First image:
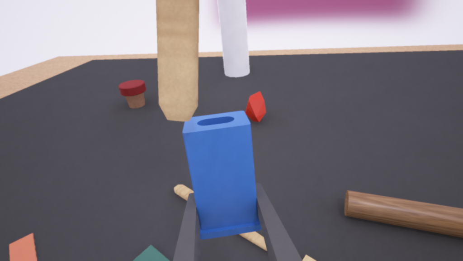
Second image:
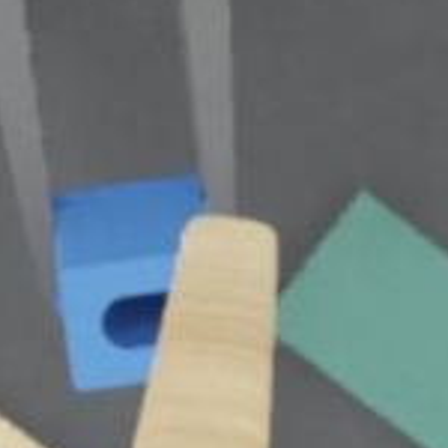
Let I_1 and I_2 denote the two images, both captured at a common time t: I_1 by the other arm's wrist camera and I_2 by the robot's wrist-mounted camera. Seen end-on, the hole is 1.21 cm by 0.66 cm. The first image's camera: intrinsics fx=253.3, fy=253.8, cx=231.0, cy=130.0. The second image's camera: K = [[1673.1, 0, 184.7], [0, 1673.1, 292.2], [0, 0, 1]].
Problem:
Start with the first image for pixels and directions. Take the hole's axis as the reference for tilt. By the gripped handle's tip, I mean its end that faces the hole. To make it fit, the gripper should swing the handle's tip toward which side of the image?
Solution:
Right

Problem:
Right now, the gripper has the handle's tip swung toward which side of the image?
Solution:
Left
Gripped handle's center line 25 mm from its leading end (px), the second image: [221, 303]
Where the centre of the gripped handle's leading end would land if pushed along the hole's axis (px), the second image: [226, 221]

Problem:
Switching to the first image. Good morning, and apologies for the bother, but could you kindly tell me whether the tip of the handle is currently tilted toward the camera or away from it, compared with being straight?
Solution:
Toward

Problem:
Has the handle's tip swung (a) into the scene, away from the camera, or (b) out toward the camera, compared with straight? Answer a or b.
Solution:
b

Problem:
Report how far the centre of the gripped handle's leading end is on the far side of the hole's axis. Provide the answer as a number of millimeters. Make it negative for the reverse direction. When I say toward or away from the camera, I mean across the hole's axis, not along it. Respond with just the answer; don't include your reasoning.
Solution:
-9.8

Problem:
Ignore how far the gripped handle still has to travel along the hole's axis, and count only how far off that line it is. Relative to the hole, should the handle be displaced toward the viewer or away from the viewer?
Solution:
Away from the viewer

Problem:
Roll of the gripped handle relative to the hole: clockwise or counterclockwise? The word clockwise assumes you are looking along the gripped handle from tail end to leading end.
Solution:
Clockwise

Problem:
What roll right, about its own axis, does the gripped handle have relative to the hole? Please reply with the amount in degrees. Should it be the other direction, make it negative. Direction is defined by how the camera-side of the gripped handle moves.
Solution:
-13
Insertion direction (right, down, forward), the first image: [0.10, 0.93, 0.36]
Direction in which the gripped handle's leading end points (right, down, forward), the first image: [-0.05, 0.95, 0.29]
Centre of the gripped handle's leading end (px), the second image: [231, 230]
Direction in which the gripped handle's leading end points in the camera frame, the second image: [0.07, -0.32, 0.95]
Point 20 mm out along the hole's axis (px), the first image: [207, 56]
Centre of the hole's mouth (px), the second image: [152, 319]
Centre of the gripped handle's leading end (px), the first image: [178, 119]
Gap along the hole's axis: 5.3 mm
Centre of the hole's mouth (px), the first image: [215, 120]
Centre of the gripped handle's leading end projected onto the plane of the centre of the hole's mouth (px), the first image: [181, 137]
